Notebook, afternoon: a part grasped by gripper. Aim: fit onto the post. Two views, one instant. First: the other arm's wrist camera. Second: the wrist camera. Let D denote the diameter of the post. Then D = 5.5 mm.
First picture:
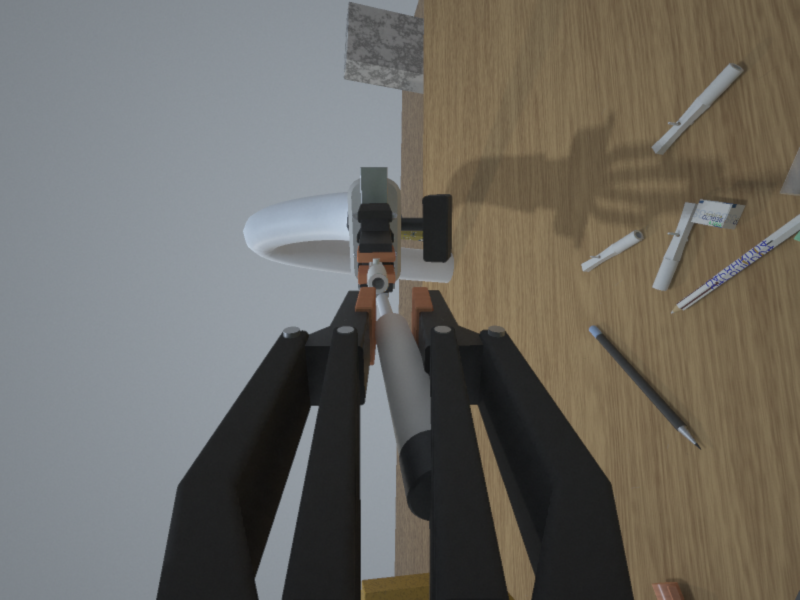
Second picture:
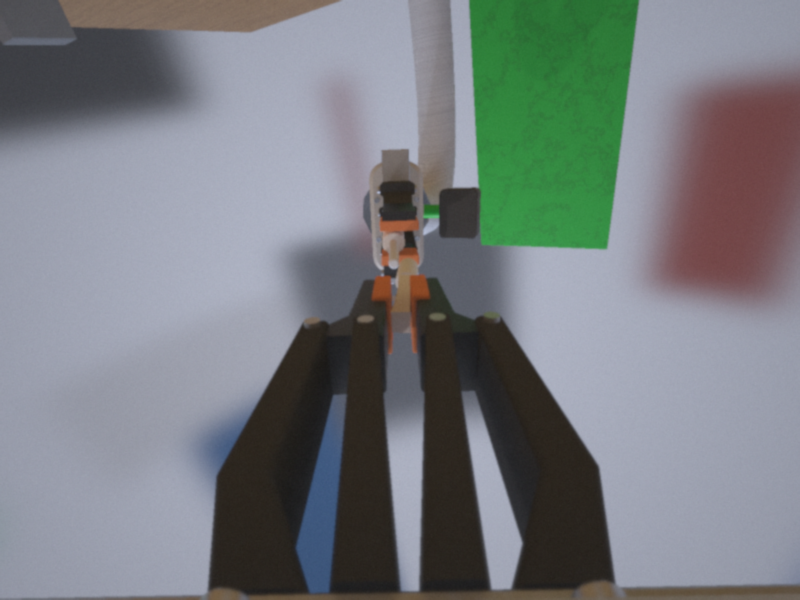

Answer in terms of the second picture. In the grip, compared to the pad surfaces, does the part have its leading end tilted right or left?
right
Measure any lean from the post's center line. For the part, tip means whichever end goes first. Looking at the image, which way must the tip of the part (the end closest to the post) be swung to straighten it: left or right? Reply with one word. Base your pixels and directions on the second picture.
left
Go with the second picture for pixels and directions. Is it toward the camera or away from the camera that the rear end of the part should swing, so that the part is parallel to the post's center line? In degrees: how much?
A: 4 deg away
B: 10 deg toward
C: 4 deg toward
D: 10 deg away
A
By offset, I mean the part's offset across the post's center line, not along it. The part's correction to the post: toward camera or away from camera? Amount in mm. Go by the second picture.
Toward camera, 1.9 mm.
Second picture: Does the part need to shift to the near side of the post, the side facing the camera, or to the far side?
near
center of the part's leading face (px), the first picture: x=378, y=283
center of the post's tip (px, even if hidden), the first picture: x=382, y=298
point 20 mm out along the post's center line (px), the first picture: x=378, y=286
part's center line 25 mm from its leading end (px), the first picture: x=377, y=273
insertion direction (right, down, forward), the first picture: [0.14, 0.35, -0.93]
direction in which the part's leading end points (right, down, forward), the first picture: [0.07, 0.27, -0.96]
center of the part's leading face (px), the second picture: x=408, y=267
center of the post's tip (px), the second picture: x=393, y=264
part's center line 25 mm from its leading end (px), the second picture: x=406, y=283
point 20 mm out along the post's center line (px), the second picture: x=394, y=279
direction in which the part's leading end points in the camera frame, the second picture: [0.07, -0.39, 0.92]
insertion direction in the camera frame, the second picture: [-0.01, -0.45, 0.89]
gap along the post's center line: 0.6 mm
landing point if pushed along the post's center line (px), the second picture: x=408, y=266
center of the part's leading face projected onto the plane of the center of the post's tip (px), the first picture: x=378, y=284
